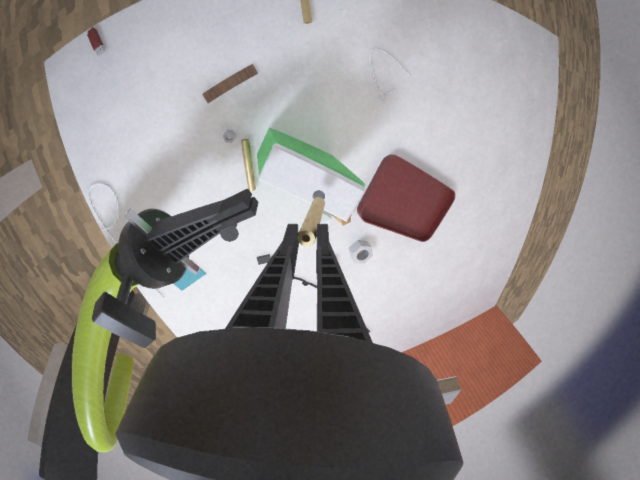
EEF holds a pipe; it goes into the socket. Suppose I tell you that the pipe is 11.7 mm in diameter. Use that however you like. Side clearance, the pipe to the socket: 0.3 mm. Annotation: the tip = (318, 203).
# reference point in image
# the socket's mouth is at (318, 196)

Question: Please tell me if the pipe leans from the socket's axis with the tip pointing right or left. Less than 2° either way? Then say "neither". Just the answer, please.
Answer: Right
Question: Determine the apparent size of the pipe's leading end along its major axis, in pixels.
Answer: 13
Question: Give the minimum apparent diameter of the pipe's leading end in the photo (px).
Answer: 12
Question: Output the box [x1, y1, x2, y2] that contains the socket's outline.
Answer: [312, 190, 325, 202]
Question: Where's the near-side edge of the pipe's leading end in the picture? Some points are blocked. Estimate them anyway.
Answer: (318, 197)
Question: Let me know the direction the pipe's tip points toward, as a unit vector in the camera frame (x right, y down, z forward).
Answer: [0.10, -0.43, 0.90]
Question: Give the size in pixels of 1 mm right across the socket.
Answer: 1.0
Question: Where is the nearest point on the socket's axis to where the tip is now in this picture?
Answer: (318, 202)
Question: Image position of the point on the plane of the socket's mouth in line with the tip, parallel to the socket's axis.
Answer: (318, 197)
